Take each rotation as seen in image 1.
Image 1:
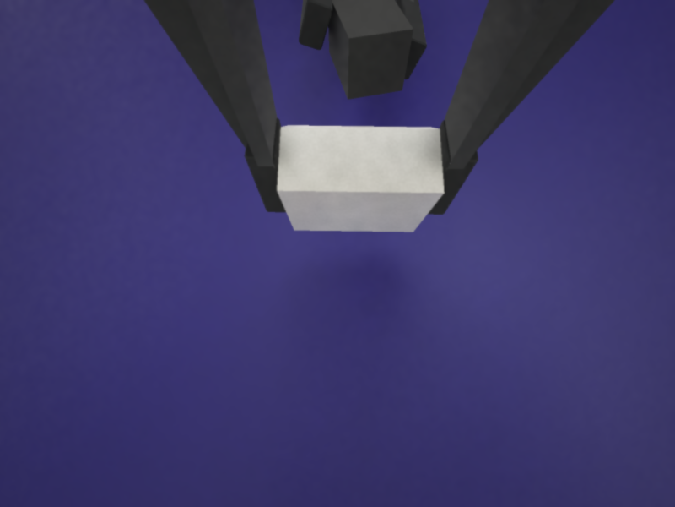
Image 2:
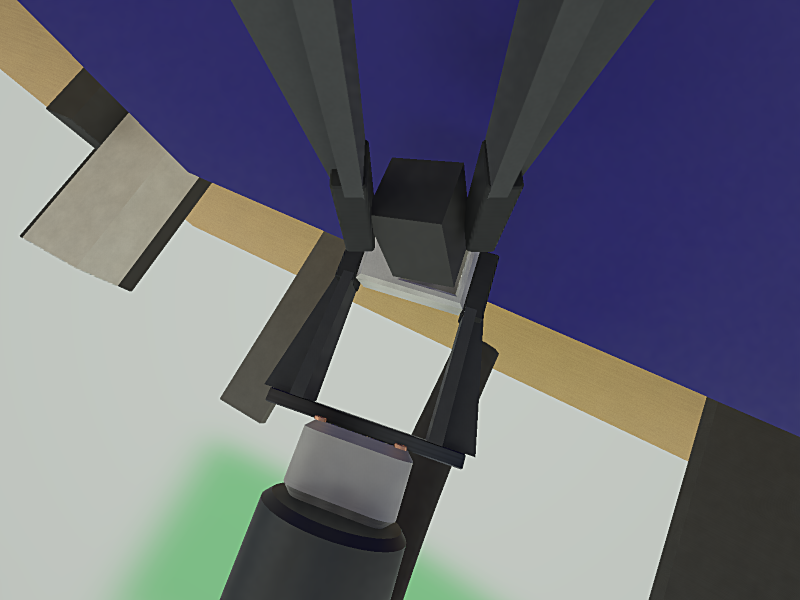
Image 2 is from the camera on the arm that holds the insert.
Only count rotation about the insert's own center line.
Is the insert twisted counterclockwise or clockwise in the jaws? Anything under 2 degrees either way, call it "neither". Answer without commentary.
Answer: counterclockwise
